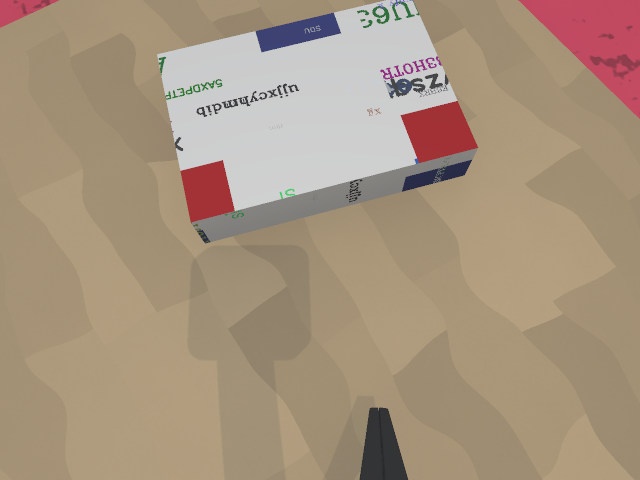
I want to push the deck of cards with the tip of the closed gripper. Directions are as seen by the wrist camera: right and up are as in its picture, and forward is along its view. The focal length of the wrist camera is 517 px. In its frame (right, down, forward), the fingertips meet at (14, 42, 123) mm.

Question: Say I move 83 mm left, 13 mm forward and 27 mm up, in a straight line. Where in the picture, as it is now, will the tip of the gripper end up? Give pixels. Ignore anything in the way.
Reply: (56, 297)

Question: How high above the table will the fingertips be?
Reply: 12 mm

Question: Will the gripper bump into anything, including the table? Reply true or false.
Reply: false
